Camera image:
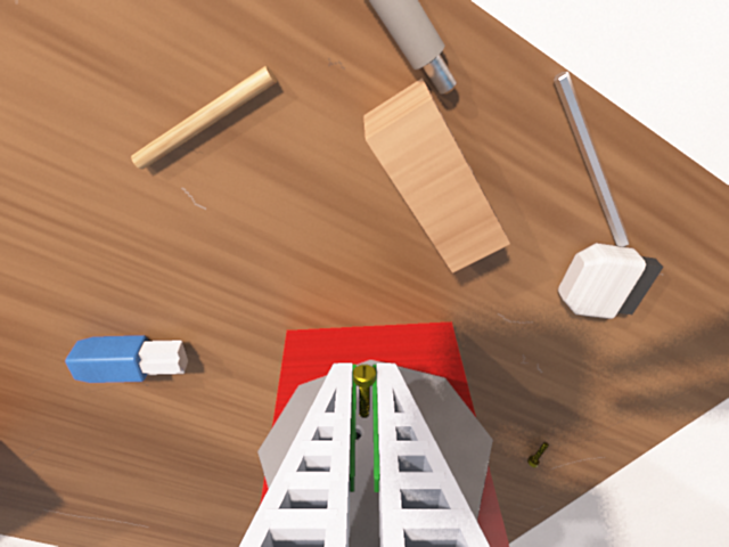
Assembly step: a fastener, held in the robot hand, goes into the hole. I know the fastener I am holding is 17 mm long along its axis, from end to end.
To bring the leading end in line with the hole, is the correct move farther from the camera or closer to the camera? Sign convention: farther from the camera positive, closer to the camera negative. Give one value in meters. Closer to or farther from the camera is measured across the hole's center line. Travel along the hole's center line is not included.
0.004
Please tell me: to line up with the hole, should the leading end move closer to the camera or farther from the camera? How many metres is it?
0.004 m farther
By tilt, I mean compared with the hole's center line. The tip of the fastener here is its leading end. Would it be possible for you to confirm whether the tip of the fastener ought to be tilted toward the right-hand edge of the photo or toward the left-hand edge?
It ought to be tilted toward the right-hand edge.
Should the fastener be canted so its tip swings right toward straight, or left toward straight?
Right
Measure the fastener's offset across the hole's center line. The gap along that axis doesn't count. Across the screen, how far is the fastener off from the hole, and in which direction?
3 mm to the right
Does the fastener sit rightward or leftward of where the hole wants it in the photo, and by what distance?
Rightward, 3 mm
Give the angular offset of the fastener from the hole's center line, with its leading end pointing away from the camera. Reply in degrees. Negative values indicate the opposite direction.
1
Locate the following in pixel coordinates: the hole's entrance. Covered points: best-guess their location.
(354, 432)
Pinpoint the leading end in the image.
(364, 414)
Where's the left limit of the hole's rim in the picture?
(347, 433)
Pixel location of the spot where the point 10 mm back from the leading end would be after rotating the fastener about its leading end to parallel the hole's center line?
(362, 389)
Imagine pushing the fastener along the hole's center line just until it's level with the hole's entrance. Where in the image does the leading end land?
(366, 445)
